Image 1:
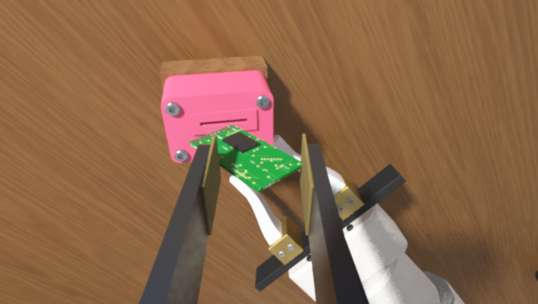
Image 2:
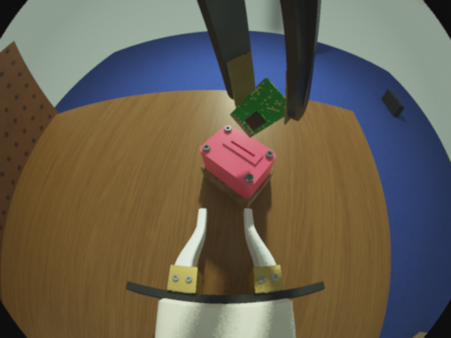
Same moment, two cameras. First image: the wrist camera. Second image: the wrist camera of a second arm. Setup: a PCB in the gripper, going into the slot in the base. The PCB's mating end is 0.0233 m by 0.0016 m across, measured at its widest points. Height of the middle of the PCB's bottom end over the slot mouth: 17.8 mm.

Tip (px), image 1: [211, 133]
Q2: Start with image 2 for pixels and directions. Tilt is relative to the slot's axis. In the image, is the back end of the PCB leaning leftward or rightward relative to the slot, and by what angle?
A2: Rightward, 27°
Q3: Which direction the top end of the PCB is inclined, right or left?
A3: It is inclined to the right.
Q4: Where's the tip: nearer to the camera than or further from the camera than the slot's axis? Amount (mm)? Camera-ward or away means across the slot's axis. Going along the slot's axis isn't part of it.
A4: Further, 7.8 mm
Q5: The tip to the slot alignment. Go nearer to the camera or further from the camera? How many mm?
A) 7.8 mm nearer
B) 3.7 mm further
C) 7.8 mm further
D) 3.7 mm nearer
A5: A
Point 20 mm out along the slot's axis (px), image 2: [243, 131]
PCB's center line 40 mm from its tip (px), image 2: [273, 99]
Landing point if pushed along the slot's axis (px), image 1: [210, 115]
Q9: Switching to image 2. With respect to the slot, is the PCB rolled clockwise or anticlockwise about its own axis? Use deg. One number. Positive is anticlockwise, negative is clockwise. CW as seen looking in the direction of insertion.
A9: 0
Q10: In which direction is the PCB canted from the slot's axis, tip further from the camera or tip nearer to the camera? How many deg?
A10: Further, 17°
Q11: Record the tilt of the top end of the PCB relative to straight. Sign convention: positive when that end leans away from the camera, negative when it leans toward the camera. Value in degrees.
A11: -17°
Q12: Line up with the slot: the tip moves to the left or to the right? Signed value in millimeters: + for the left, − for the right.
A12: -2.6
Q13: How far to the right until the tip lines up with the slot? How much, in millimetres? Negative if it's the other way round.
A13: 2.6
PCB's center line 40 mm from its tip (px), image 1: [271, 170]
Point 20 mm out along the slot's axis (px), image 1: [227, 143]
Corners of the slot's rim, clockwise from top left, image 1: [200, 122], [247, 118], [247, 122], [200, 126]
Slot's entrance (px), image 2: [242, 148]
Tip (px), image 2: [240, 125]
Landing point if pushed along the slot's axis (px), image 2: [239, 141]
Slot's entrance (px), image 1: [224, 122]
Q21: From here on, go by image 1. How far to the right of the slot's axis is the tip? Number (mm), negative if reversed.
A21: -6.6
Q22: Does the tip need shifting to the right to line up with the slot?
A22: Yes
